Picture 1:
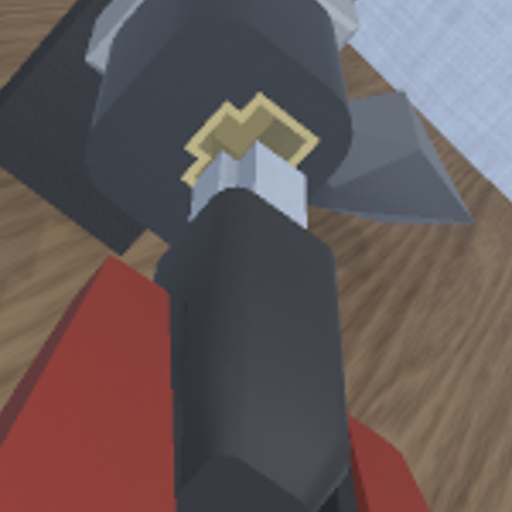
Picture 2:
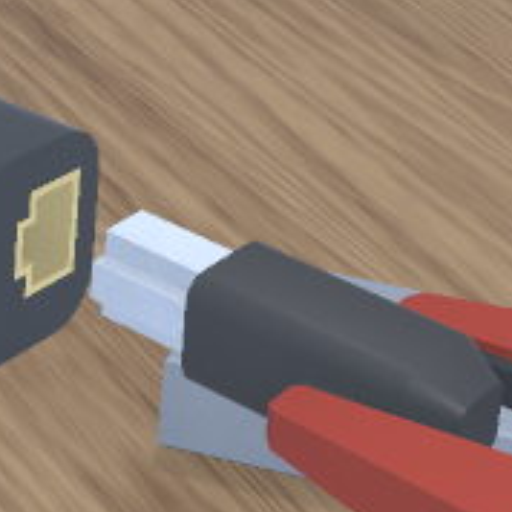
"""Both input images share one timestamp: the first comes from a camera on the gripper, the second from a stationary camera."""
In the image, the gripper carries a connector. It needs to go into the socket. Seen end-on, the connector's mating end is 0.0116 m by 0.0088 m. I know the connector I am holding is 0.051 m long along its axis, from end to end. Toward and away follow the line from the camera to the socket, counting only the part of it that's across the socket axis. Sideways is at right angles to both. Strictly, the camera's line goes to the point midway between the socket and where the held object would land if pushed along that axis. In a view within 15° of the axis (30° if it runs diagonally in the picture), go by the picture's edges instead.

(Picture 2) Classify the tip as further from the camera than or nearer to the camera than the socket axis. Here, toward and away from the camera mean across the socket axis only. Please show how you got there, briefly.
Picture 2: tip at (119, 261), socket at (52, 232)
Picture 1: tip at (248, 194), socket at (250, 159)
Let g be the gap along the axis, d the offset away from picture 2's camera, and s the offset downward in picture 2
s ≈ 0.0 mm
In picture 2 it looks 8.8 mm out along the axis: 0.84 g + 0.54 d = 8.8
In picture 1 it looks 3.8 mm out along the axis: 0.44 g + 0.87 d + 0.23 s = 3.8
Solving: g = 11.4 mm, d = -1.4 mm
=> Nearer

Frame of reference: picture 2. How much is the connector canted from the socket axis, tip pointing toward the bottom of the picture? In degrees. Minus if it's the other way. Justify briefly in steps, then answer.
Tip at (119, 261)
50 mm back along its center line: (472, 427)
If it were straight, that would be at (478, 415)
The difference has a component of 12.7 px toward the bottom of the picture
At about 9.26 px/mm, that's 12.7 / 9.26 = 1.4 mm
Its tail end leans asin(1.4 / 50) = 2° that way, so its tip points toward the top of the picture
=> -2
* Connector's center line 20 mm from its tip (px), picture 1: (243, 293)
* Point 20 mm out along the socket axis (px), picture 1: (251, 245)
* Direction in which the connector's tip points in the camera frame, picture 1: [0.05, -0.26, 0.96]
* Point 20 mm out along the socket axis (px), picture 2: (183, 288)
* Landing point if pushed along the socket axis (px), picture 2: (47, 230)
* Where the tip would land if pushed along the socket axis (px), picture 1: (247, 149)
